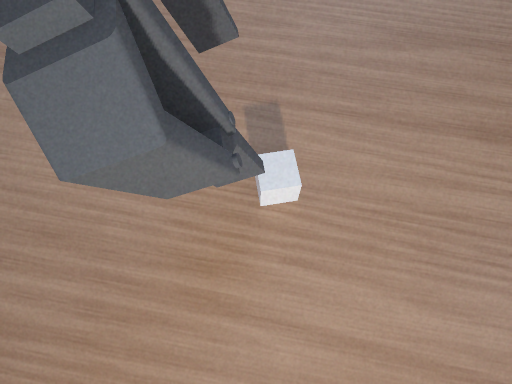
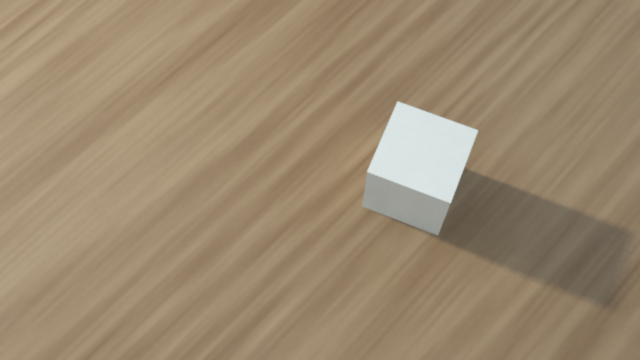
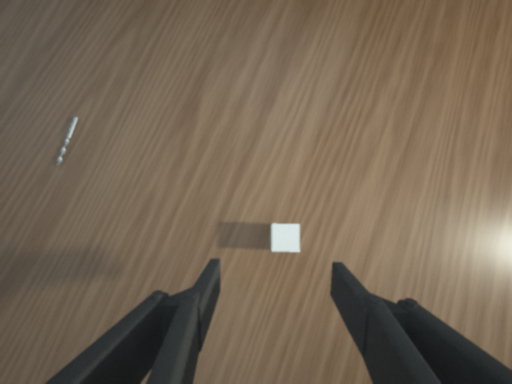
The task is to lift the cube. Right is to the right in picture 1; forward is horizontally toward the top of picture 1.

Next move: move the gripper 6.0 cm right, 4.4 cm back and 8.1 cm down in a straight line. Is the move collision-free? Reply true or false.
false
